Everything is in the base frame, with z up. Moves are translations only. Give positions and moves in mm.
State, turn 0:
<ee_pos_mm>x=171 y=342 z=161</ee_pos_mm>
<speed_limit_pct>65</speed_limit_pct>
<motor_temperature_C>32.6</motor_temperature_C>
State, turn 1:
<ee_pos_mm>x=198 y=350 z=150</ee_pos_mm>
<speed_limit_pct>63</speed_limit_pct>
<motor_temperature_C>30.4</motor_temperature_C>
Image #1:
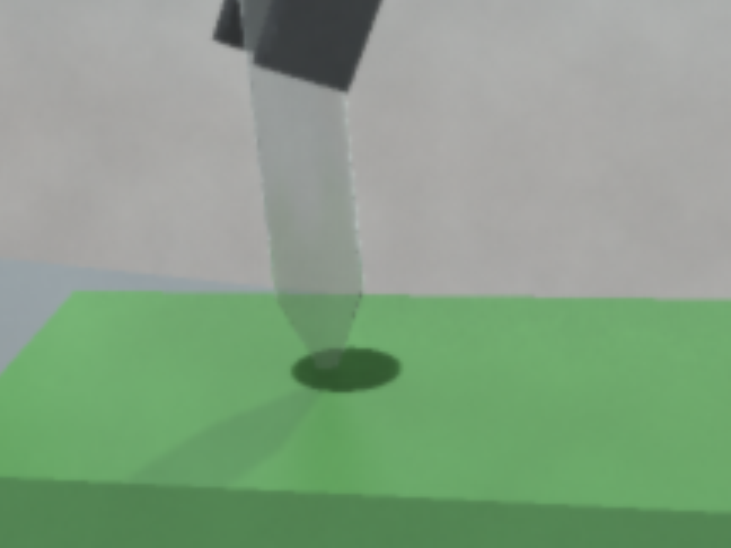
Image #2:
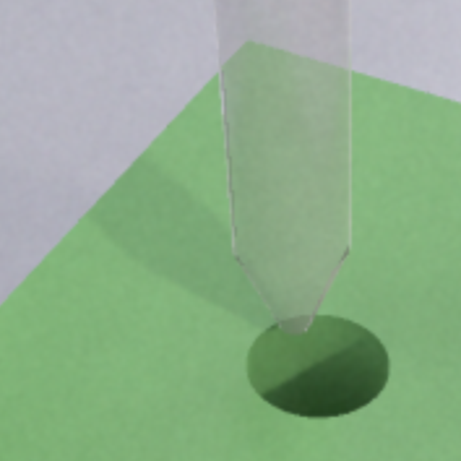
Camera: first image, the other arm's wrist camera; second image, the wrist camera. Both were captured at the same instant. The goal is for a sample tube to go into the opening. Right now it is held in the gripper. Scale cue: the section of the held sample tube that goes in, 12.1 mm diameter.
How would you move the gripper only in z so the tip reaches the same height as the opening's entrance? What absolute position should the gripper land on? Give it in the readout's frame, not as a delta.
x=198 y=350 z=148
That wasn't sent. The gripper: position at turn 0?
x=171 y=342 z=161
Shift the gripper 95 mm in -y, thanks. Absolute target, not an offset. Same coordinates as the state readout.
x=198 y=255 z=150
